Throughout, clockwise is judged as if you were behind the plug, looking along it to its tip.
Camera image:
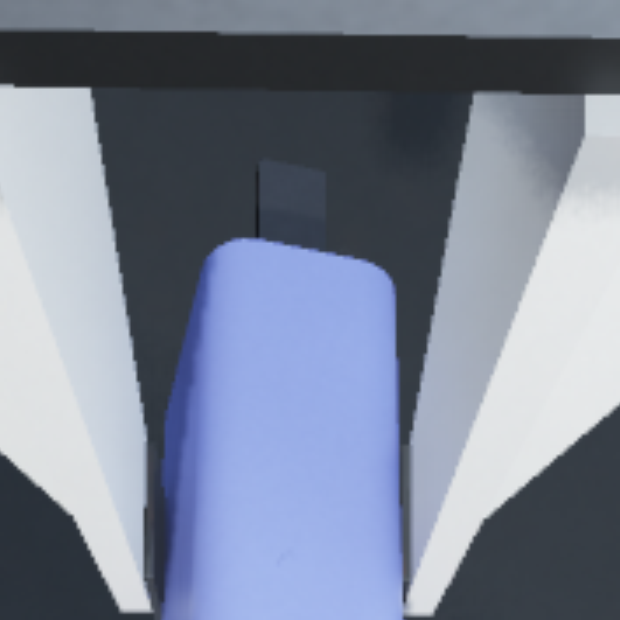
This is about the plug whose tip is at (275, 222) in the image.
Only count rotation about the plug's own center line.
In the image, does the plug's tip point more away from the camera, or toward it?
Away
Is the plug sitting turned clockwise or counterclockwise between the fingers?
Clockwise
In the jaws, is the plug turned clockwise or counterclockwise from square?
Clockwise
